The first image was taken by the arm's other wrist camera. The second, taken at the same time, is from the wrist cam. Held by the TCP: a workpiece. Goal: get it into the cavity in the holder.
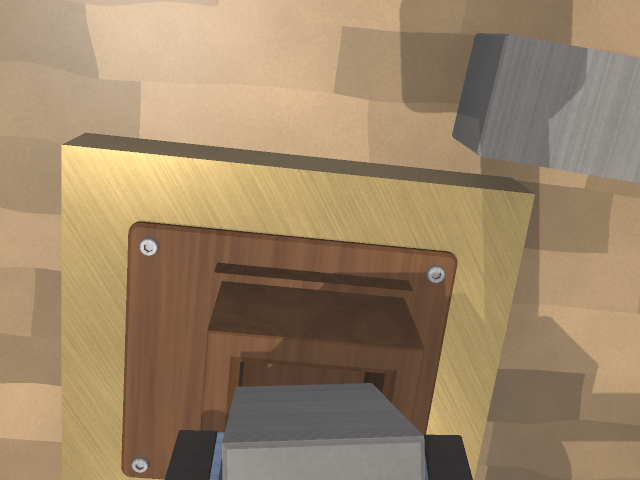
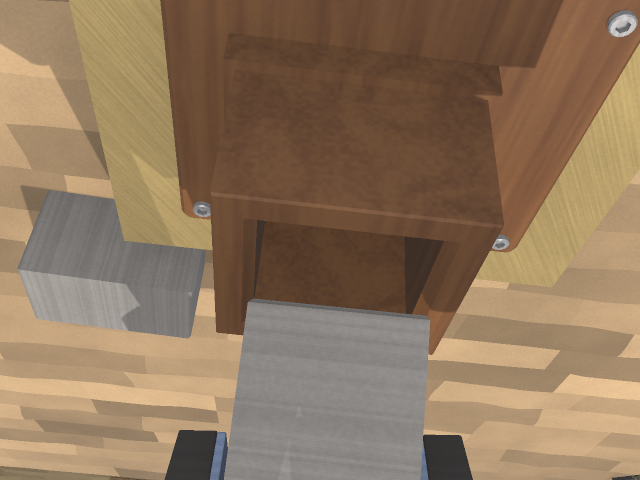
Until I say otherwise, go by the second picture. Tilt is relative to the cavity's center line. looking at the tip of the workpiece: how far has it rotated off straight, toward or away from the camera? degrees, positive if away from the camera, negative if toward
-20.5°

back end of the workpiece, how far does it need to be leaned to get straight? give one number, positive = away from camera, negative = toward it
-20.5°

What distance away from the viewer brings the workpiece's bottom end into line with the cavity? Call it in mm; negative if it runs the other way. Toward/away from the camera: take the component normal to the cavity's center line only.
0

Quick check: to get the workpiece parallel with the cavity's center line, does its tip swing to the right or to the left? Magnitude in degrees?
left, 2.8°

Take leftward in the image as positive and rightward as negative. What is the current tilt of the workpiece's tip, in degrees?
-2.8°

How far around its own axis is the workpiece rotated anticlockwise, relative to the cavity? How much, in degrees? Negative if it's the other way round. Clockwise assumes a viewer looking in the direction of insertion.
6.1

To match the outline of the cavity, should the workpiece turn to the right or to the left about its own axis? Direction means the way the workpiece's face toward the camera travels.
right

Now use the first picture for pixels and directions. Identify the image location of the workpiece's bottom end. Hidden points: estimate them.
[304, 453]

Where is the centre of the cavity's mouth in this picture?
[305, 435]

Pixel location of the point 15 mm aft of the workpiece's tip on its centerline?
[310, 475]

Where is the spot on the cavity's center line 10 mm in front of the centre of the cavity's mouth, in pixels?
[306, 465]

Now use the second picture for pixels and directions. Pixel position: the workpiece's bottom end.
[339, 320]

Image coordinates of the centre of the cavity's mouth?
[339, 288]

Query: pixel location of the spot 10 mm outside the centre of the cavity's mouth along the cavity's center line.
[336, 338]

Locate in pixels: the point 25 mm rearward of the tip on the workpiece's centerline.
[324, 472]

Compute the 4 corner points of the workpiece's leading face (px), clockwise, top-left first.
[253, 298], [425, 315], [408, 337], [271, 323]

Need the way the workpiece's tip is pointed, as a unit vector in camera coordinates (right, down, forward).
[0.11, -0.96, 0.27]

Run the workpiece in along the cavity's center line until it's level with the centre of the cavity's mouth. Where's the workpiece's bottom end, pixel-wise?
[340, 288]

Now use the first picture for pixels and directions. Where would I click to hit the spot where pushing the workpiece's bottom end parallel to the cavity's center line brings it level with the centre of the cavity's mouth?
[304, 434]

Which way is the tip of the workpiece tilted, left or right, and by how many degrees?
Left, 3.2 degrees
